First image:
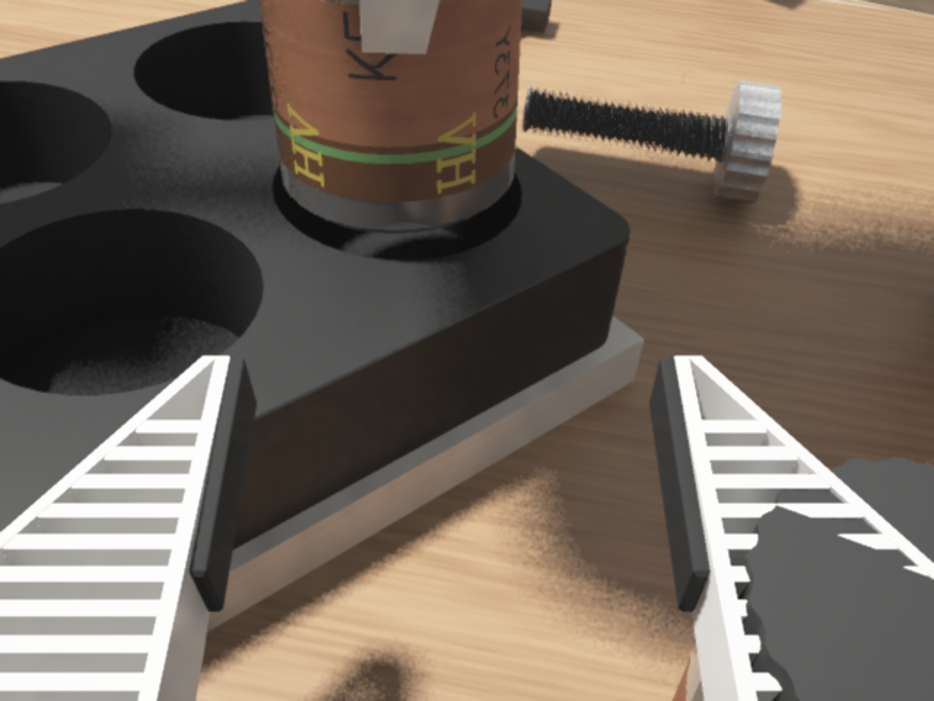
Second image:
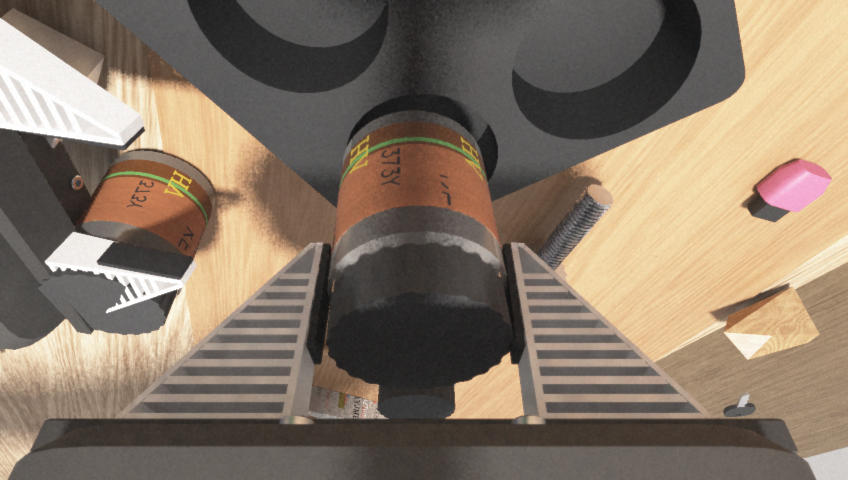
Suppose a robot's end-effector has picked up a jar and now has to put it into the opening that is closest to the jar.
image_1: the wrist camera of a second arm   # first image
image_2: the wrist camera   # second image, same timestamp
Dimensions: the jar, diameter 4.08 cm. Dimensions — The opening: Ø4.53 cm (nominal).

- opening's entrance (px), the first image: (398, 185)
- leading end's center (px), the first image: (399, 176)
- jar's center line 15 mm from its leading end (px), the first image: (396, 97)
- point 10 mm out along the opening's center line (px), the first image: (399, 136)
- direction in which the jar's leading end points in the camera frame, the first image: [-0.01, 0.77, 0.64]
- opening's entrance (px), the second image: (422, 159)
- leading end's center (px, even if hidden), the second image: (412, 167)
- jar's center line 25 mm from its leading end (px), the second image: (415, 228)
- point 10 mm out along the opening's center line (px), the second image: (422, 182)
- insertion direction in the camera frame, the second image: [0.00, -0.77, 0.64]
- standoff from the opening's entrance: 0.36 cm
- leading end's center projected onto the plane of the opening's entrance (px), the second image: (412, 159)
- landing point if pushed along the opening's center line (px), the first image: (398, 193)
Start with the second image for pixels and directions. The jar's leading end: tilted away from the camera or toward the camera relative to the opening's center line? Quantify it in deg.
3° away
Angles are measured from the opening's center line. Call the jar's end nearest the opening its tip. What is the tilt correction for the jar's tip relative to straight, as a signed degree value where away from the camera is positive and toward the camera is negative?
-3°
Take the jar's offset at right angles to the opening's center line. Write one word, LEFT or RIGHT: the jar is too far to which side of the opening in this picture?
LEFT
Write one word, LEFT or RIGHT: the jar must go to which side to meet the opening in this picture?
RIGHT
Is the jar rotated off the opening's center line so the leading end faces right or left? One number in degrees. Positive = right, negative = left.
-2
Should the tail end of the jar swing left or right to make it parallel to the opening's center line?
left
